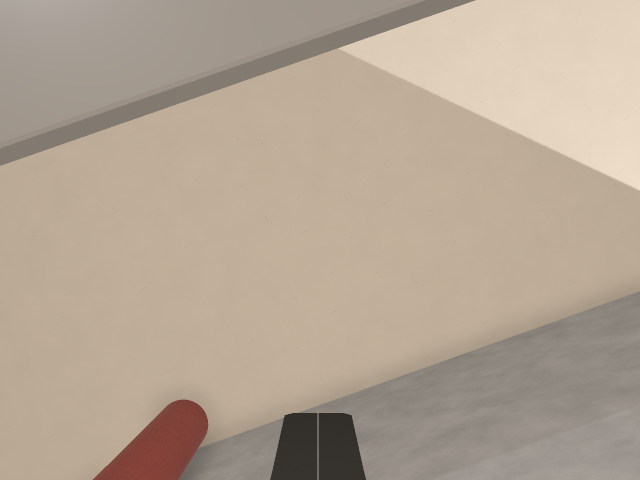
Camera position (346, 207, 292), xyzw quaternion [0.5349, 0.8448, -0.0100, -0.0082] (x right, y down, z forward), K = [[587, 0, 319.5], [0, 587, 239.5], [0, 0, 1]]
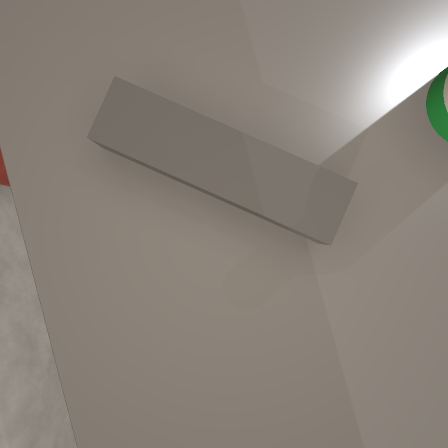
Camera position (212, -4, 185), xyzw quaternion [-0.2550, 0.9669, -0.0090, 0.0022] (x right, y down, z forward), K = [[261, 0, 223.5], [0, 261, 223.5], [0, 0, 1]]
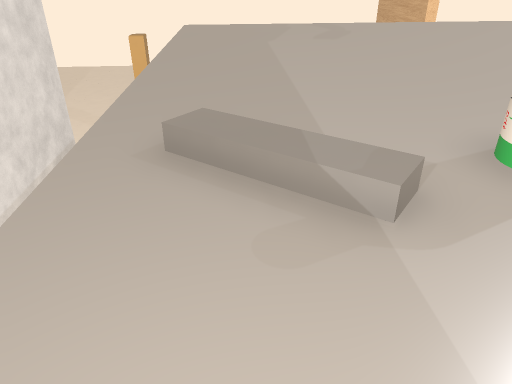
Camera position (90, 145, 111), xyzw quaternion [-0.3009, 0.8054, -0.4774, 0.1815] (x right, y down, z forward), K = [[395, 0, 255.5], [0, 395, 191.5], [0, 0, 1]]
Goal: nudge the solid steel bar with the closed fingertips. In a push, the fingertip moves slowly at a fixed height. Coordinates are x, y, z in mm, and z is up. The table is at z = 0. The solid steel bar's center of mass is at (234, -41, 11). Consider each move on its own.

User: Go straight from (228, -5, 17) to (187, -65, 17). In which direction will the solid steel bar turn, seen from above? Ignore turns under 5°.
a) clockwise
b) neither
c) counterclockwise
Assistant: c

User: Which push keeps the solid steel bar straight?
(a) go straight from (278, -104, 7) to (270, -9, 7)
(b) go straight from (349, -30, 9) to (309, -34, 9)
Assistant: (b)

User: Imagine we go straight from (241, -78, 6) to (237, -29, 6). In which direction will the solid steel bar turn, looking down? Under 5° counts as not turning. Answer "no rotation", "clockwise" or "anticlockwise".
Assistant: anticlockwise

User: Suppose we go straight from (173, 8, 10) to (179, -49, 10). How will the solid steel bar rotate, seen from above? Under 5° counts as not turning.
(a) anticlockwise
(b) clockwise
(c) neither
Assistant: a

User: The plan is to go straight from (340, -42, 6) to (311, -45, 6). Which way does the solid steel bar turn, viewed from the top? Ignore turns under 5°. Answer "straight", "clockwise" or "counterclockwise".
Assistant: straight
